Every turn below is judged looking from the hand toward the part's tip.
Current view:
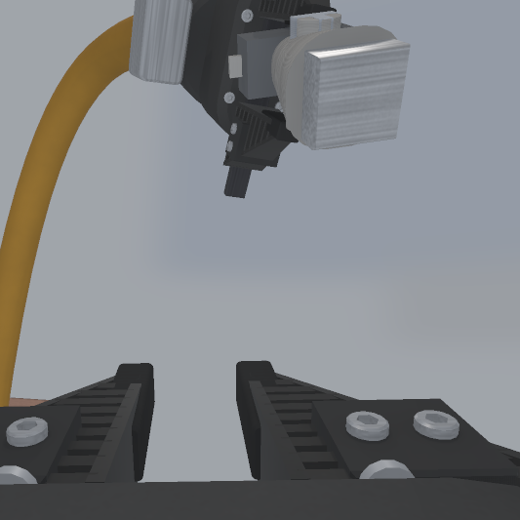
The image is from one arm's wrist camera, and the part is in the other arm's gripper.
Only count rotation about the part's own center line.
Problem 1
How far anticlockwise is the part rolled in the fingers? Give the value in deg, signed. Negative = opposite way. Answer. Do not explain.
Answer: -17
